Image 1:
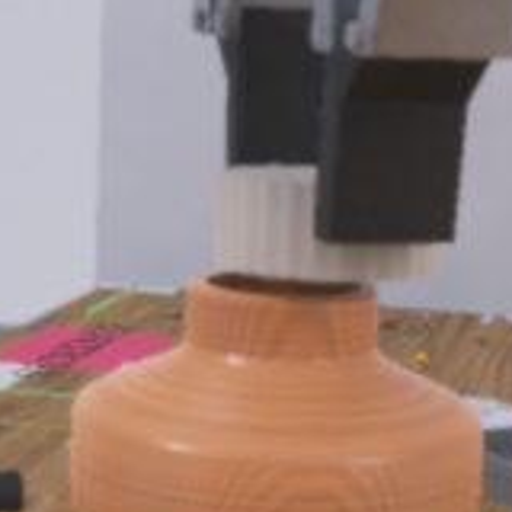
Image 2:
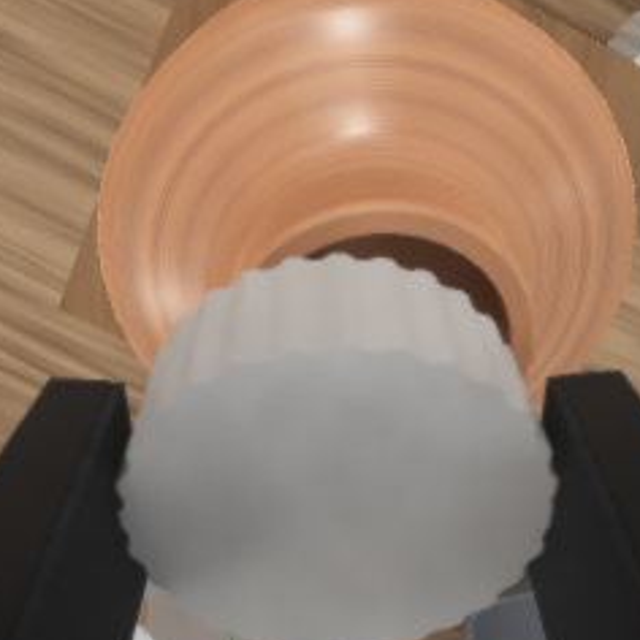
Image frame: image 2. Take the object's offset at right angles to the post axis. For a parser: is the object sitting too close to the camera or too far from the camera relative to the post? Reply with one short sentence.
It is too far from the camera.
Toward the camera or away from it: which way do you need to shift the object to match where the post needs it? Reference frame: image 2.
Toward
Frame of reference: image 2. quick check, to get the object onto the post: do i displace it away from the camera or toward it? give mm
toward the camera, 6 mm
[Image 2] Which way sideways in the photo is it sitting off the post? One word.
left
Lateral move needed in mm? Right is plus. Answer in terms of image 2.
6 mm
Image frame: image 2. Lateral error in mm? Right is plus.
-6 mm
